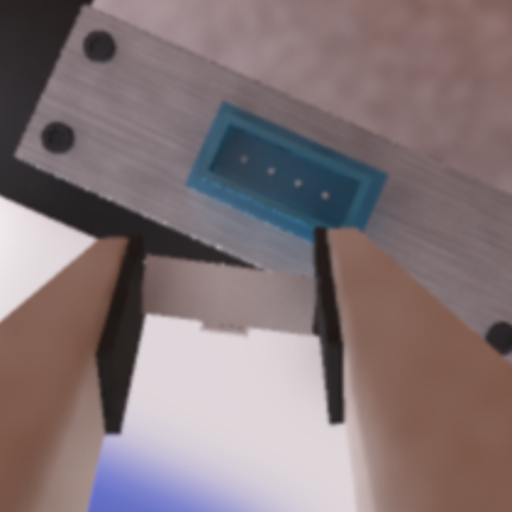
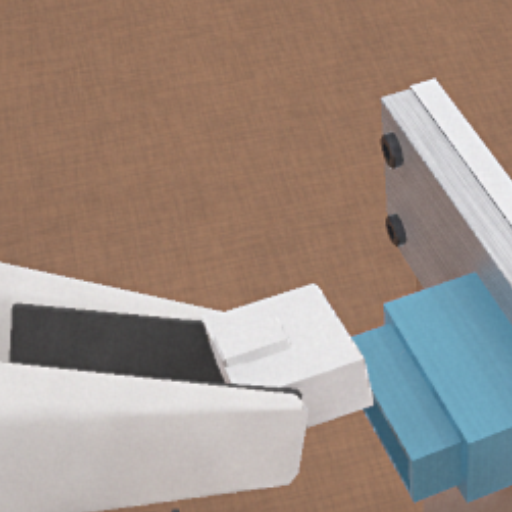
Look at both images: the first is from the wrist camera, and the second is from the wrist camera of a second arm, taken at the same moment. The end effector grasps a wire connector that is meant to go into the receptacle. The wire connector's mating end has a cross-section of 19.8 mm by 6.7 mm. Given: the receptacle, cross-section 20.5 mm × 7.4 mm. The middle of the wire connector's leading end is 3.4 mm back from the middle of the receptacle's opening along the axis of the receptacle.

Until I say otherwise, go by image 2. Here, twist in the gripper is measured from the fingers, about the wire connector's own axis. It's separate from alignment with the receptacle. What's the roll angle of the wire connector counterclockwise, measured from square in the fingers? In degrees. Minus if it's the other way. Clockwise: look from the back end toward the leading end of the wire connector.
-10

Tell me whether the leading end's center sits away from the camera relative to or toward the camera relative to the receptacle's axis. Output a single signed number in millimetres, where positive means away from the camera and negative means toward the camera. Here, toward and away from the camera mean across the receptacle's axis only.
-13.6

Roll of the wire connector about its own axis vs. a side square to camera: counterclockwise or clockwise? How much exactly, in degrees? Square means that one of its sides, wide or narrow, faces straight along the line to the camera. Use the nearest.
clockwise, 33°

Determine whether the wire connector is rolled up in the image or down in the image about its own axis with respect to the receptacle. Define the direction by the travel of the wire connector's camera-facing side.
up
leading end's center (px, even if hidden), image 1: (233, 291)
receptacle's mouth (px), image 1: (284, 176)
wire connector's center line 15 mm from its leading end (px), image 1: (229, 295)
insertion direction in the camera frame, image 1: [0.02, 0.04, 1.00]
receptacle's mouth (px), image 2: (378, 420)
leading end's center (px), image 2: (344, 341)
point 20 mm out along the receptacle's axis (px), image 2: (241, 472)
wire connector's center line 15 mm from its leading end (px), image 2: (228, 379)
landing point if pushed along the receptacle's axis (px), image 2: (370, 332)
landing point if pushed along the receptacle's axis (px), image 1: (235, 291)

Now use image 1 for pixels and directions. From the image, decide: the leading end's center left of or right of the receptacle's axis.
left
